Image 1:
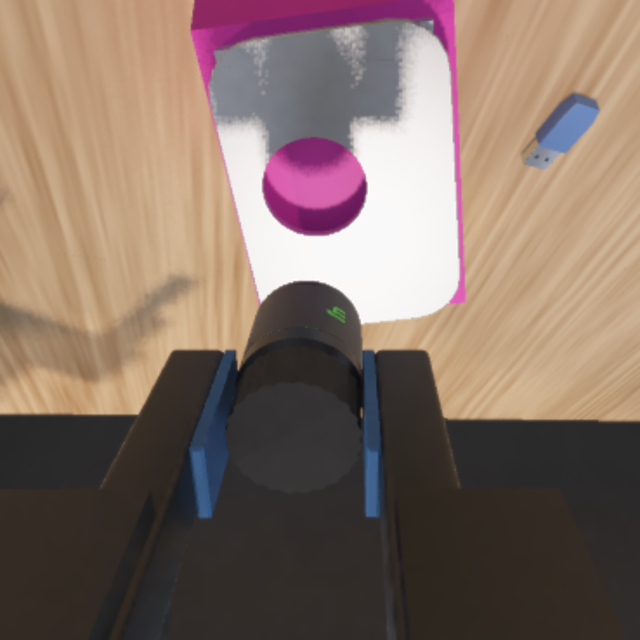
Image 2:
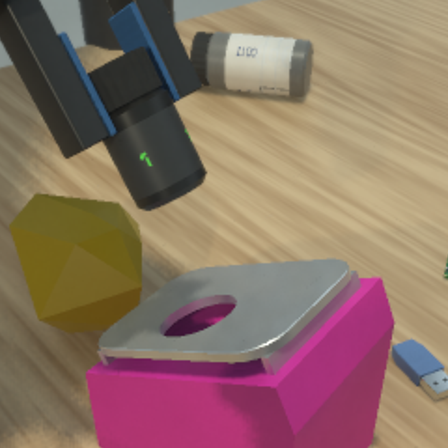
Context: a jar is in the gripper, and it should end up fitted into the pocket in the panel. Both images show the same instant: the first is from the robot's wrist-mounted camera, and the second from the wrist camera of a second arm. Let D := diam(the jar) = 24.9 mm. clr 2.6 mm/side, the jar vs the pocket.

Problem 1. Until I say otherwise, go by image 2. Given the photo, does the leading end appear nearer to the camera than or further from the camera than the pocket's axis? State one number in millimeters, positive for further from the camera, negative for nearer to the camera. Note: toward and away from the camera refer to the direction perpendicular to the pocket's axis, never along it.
-12.8
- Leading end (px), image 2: (174, 195)
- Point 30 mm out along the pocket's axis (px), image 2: (165, 240)
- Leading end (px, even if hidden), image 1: (308, 325)
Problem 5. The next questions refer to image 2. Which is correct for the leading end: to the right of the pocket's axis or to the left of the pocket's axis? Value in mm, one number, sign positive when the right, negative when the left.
8.6
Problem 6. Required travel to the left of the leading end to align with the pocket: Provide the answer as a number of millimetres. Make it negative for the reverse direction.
8.6
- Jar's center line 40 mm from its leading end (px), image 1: (295, 429)
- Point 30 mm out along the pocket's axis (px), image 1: (309, 236)
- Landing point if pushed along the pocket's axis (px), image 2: (225, 318)
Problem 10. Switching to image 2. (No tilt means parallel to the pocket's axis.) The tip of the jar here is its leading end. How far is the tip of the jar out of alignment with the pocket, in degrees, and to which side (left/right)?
4 degrees, right
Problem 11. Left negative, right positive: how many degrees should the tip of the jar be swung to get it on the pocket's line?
-4°
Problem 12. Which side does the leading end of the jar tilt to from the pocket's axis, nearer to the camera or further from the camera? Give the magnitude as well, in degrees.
Nearer, 6°
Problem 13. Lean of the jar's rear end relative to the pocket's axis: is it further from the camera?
Yes
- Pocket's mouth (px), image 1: (314, 189)
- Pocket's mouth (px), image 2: (197, 315)
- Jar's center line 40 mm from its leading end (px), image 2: (114, 74)
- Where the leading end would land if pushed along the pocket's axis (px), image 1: (316, 237)
